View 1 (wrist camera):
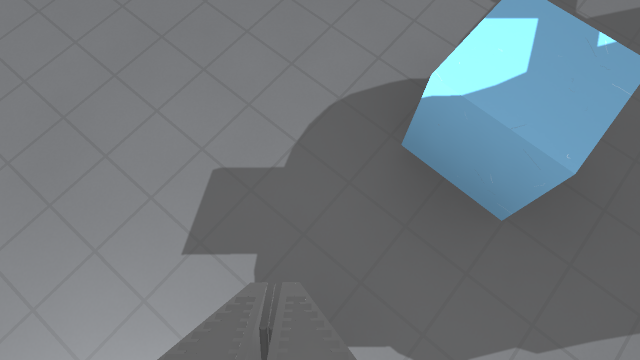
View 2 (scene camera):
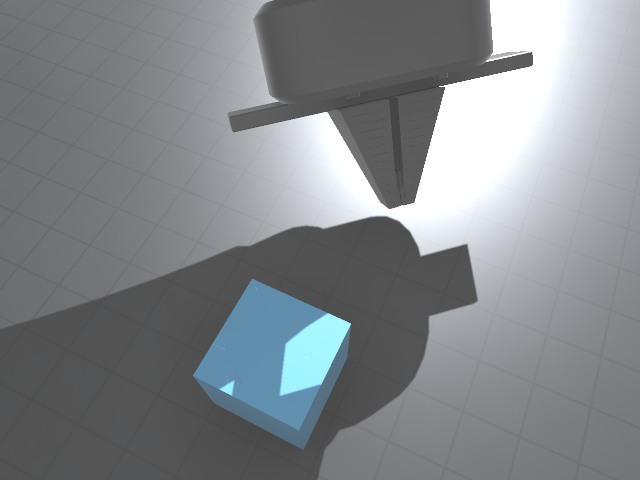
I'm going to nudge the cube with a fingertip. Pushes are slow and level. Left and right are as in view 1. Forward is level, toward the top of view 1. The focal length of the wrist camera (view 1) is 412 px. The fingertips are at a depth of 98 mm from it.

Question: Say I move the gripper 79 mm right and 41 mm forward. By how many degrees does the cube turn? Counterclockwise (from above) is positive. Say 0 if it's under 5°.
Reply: 41
